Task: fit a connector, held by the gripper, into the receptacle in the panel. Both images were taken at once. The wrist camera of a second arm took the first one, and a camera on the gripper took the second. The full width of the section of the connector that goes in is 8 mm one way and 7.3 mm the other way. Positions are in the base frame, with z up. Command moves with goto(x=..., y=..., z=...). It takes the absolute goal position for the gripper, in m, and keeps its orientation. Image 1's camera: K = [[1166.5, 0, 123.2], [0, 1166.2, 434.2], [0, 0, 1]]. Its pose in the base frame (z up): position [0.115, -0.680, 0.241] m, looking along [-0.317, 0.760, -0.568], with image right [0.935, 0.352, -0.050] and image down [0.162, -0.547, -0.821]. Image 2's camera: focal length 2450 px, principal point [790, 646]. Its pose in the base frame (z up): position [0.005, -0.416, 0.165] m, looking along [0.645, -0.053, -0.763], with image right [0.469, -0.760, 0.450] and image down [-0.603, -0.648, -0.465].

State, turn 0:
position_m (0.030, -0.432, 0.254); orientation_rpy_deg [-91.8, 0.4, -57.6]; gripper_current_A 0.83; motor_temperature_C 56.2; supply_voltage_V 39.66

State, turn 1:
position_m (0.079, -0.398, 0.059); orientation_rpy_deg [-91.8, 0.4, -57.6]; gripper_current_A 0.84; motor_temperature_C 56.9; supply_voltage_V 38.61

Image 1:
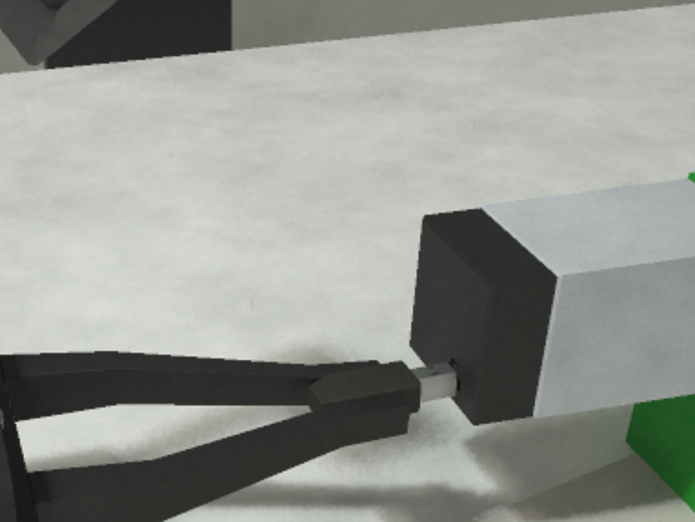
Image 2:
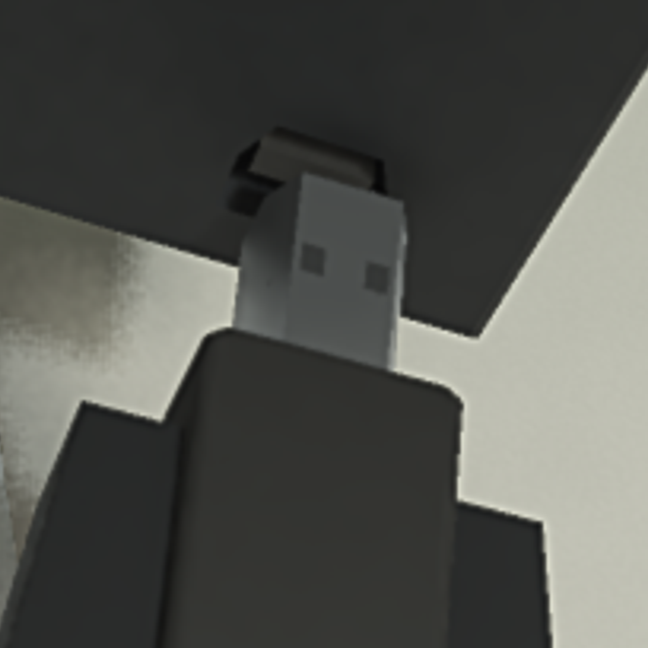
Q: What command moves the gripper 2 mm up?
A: goto(x=0.079, y=-0.398, z=0.061)
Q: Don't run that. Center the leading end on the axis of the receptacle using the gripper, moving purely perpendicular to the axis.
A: goto(x=0.078, y=-0.397, z=0.059)
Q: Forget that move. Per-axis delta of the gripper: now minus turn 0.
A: (0.049, 0.034, -0.195)
